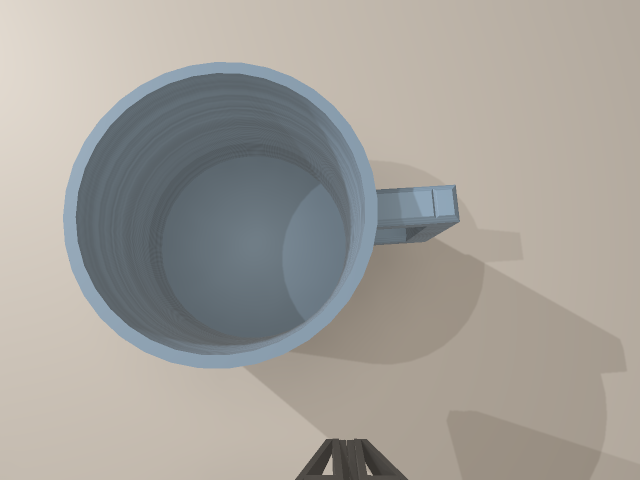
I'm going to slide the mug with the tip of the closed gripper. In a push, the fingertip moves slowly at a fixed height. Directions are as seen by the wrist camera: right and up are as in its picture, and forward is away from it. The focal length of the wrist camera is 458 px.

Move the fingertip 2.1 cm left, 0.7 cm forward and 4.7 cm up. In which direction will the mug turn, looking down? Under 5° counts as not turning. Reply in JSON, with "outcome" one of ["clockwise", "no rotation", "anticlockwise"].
{"outcome": "no rotation"}
